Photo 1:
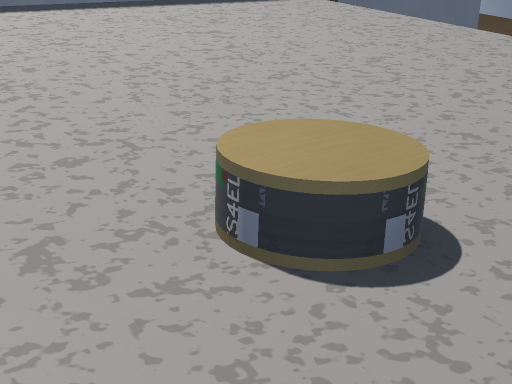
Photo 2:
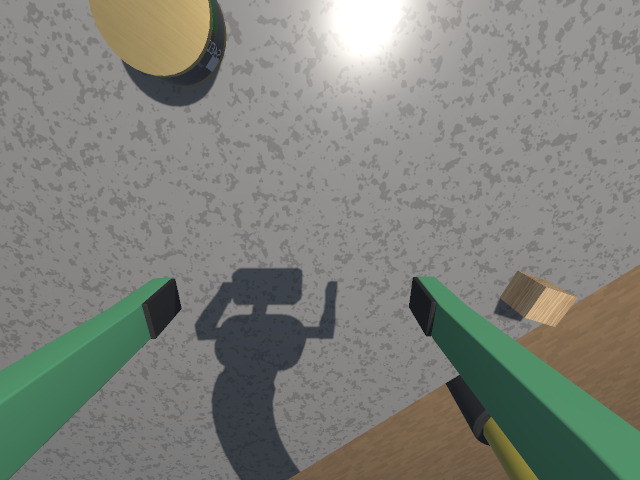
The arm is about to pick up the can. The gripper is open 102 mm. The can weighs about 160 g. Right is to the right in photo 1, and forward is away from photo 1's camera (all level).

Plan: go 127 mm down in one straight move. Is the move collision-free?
Yes.
